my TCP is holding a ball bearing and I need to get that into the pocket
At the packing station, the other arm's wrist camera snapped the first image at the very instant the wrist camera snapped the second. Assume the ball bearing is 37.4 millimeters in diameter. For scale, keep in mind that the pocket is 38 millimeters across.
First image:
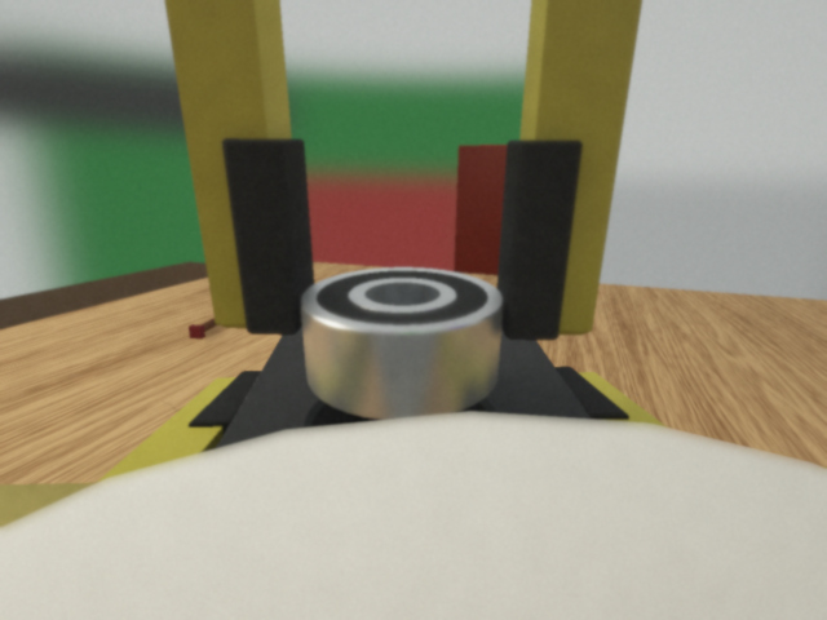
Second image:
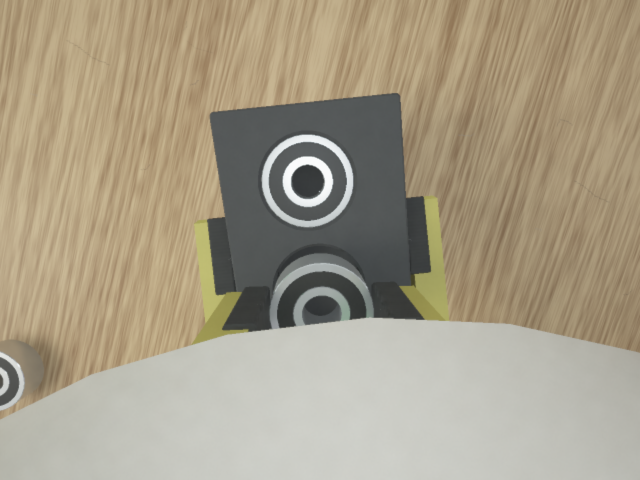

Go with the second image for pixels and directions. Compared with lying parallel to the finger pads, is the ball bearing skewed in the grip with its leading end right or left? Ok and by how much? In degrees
0°
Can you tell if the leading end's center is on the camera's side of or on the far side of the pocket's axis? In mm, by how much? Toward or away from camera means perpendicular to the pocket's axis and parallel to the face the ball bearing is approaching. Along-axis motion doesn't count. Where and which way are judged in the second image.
Camera's side, 0.1 mm
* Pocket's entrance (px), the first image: (402, 418)
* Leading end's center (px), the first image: (402, 366)
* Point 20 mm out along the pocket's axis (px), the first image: (401, 329)
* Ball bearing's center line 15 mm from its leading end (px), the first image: (402, 294)
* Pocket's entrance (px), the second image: (319, 289)
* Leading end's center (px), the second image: (320, 299)
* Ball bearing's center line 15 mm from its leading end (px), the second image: (321, 314)
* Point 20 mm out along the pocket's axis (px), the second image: (320, 306)
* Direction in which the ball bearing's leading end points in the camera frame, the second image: [-0.03, -0.19, 0.98]
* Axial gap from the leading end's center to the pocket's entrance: 12.0 mm
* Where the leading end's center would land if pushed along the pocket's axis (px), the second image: (319, 289)
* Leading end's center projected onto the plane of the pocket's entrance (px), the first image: (403, 418)
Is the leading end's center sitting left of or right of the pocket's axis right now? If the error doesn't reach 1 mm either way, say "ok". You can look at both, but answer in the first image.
ok
